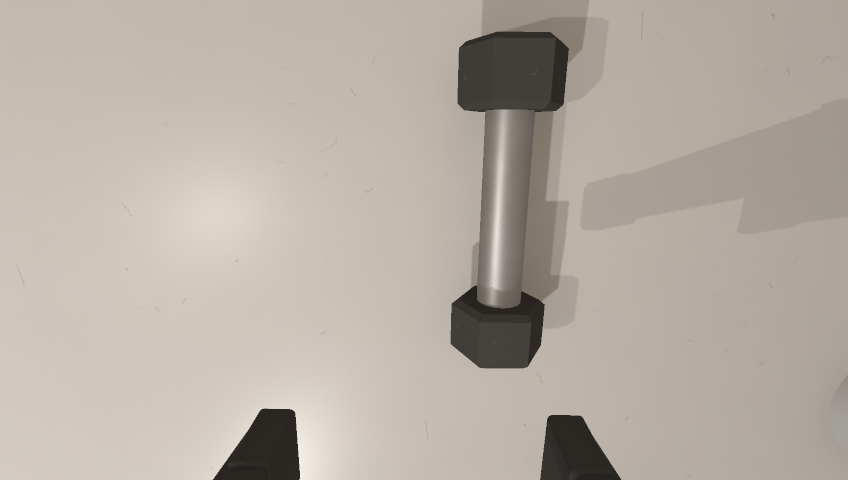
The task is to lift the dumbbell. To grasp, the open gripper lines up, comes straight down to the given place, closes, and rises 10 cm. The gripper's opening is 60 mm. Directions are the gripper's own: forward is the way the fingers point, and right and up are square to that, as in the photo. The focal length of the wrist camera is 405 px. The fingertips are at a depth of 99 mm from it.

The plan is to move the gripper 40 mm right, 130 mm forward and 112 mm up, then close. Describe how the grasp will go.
It swings in the fingers, since they grip too far from its center of mass.
